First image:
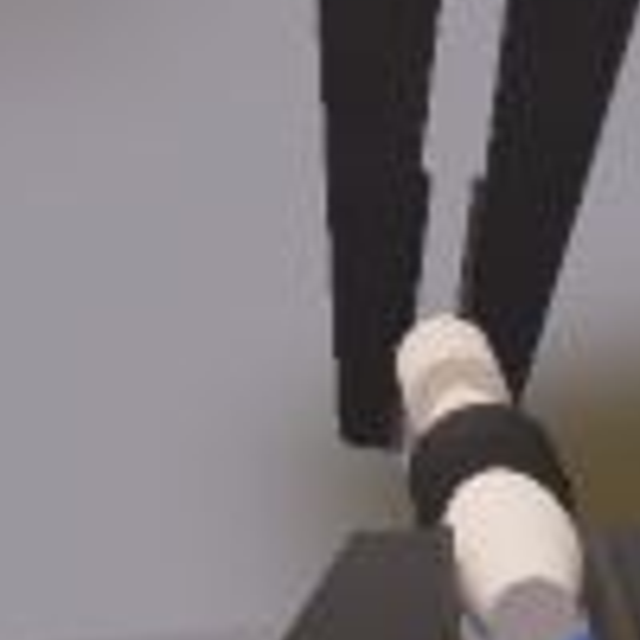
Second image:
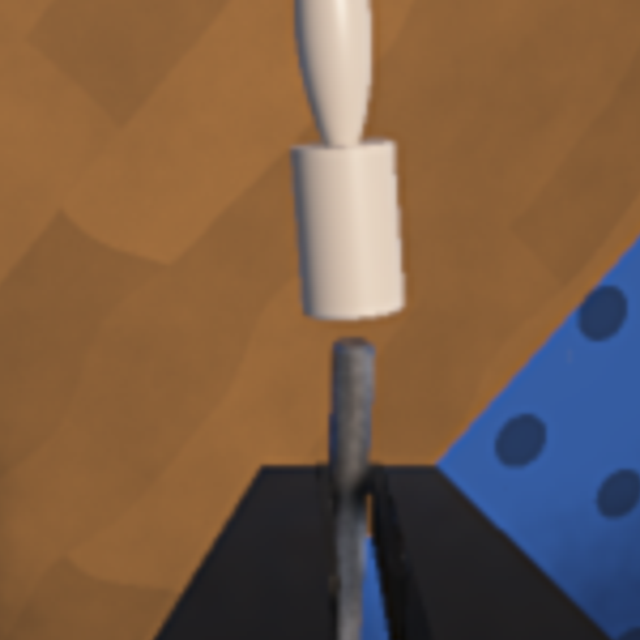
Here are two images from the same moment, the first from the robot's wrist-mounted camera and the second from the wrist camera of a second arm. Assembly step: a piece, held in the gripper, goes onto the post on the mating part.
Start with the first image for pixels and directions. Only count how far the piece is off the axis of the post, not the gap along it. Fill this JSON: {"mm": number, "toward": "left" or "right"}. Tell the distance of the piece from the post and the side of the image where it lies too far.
{"mm": 3, "toward": "right"}
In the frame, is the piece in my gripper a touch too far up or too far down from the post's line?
up
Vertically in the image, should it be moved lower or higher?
Lower
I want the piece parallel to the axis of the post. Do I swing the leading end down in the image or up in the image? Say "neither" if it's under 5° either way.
Down
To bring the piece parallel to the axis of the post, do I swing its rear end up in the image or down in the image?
Up
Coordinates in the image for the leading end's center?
[444, 362]
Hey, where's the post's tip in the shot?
[420, 474]
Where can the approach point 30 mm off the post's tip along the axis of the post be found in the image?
[419, 519]
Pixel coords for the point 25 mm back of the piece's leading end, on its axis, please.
[465, 423]
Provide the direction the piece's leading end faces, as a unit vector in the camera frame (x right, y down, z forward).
[-0.08, -0.33, 0.94]
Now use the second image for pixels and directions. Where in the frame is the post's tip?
[353, 341]
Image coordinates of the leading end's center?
[353, 310]
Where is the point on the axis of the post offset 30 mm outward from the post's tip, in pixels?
[362, 90]
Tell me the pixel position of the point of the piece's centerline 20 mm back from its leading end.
[340, 122]
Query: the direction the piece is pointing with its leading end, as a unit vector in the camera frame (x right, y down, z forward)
[0.08, 0.96, 0.28]
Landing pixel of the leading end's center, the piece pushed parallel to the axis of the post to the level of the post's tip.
[350, 387]
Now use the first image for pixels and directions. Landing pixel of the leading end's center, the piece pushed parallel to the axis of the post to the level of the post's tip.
[443, 354]
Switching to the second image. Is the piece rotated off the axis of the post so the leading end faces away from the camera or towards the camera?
Towards
